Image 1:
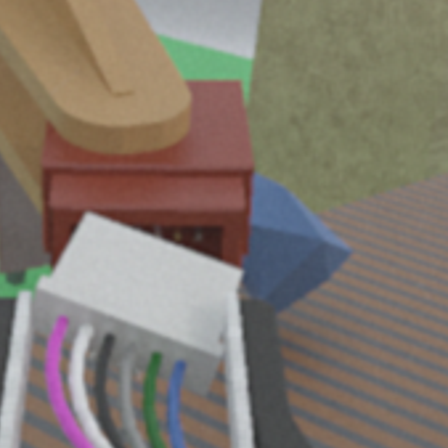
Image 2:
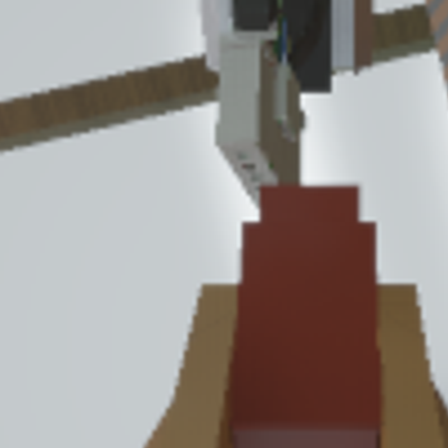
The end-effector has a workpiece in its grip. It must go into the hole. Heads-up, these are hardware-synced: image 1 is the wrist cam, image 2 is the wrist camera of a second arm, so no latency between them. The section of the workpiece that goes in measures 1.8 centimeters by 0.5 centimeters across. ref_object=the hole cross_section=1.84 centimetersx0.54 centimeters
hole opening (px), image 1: (147, 243)
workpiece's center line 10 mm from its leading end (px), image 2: (262, 113)
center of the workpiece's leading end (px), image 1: (159, 258)
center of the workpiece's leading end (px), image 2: (259, 182)
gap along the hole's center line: 0.0128 m
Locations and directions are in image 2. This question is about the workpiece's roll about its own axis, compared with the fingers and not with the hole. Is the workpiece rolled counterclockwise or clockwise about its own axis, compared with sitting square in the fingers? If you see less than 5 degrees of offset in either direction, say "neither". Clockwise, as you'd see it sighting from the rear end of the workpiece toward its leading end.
clockwise
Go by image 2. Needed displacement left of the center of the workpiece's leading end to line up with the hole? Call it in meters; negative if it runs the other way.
-0.0064
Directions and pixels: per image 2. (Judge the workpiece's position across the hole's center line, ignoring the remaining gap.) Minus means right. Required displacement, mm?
-6.4 mm
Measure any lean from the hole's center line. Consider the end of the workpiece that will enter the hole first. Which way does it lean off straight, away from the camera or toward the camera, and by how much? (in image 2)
Away from the camera, 15°
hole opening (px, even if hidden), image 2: (312, 254)
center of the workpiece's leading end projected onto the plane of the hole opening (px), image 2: (255, 261)
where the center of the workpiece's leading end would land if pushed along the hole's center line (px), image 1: (158, 197)
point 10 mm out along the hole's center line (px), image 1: (147, 291)
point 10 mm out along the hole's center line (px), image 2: (313, 191)
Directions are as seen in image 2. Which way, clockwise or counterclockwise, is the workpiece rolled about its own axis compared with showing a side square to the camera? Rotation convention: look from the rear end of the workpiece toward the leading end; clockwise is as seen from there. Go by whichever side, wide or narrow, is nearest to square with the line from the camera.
clockwise
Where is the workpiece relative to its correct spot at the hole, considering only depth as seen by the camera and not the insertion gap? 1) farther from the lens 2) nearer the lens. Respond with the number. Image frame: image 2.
1
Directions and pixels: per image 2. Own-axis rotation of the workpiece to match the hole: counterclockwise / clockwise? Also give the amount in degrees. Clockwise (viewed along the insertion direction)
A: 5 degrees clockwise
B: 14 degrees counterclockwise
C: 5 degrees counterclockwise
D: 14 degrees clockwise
B
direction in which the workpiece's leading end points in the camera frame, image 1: [0.22, -0.49, 0.84]
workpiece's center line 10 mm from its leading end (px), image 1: (135, 311)
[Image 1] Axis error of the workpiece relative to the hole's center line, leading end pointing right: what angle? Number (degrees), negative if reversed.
15
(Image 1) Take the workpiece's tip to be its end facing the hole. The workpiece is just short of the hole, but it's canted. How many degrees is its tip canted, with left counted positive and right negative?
-15°
